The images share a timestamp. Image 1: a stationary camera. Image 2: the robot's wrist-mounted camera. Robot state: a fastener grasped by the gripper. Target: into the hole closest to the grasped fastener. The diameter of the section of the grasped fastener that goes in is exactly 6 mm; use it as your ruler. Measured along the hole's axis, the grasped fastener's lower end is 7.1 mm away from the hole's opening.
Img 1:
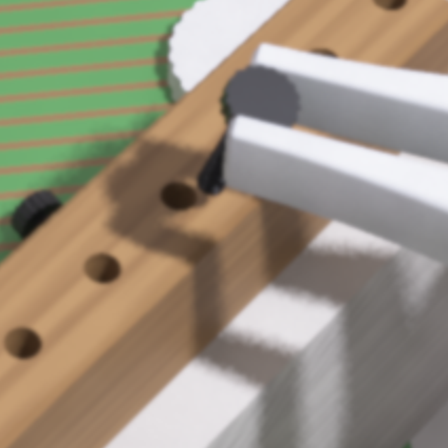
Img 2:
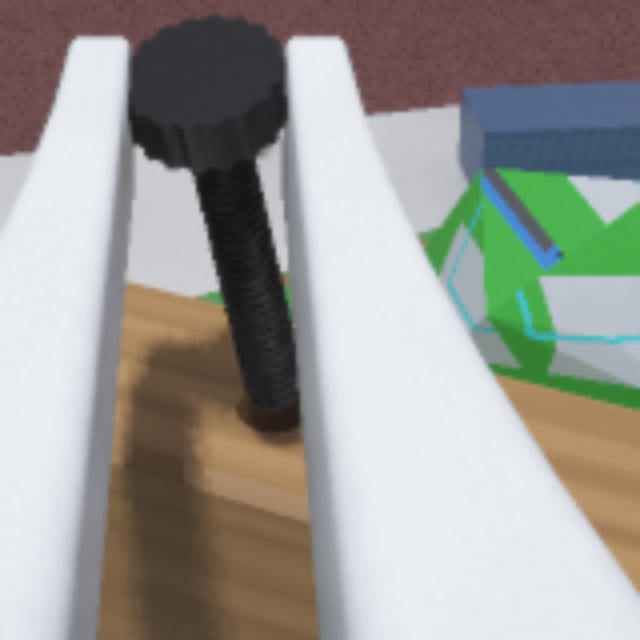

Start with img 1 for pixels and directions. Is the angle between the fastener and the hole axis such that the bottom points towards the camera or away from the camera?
away
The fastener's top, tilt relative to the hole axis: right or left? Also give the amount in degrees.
right, 12 deg
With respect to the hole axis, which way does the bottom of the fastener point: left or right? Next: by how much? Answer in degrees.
left, 12 deg
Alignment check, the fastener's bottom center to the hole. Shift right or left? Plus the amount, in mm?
left, 6.0 mm
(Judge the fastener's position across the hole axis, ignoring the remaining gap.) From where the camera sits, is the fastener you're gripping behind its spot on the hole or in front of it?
In front
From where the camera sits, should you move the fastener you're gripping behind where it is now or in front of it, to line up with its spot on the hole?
Behind
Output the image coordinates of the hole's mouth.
(178, 196)
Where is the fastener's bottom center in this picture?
(210, 183)
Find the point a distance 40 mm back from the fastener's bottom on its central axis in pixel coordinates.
(261, 101)
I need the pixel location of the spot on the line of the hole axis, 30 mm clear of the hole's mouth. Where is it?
(184, 103)
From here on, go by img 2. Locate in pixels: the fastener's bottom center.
(275, 388)
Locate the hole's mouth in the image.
(272, 409)
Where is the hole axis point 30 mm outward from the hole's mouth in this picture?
(276, 148)
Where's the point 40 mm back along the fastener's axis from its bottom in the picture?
(204, 80)
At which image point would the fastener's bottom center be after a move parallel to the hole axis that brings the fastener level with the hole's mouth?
(274, 449)
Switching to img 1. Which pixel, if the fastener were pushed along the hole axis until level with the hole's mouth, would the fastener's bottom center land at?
(208, 204)
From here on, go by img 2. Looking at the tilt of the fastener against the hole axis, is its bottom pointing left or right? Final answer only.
right
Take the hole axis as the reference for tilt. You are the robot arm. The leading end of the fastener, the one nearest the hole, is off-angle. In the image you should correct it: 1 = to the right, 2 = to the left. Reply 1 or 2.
2
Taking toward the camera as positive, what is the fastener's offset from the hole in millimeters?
6.1 mm
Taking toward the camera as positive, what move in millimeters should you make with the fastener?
-6.1 mm
